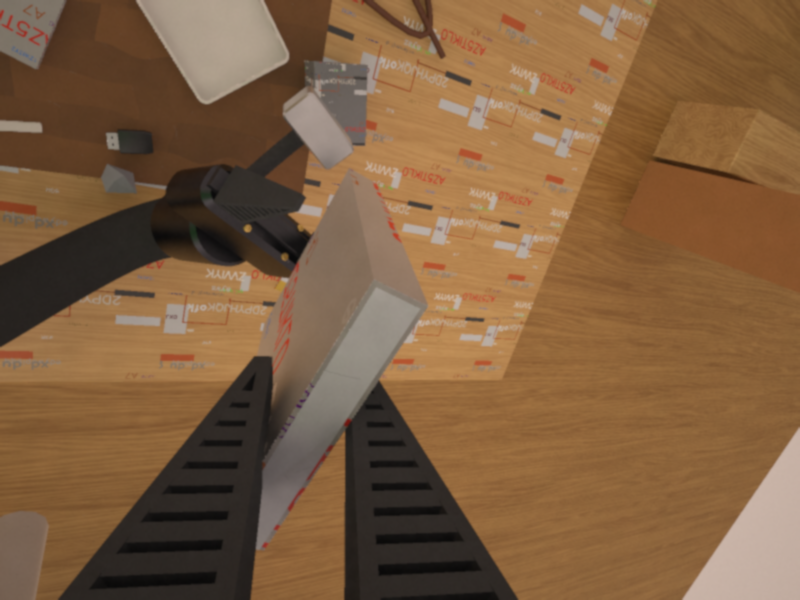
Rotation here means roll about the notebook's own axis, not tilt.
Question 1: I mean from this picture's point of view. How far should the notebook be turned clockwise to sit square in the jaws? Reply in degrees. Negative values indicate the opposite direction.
-24
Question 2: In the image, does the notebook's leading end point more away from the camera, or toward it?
Away
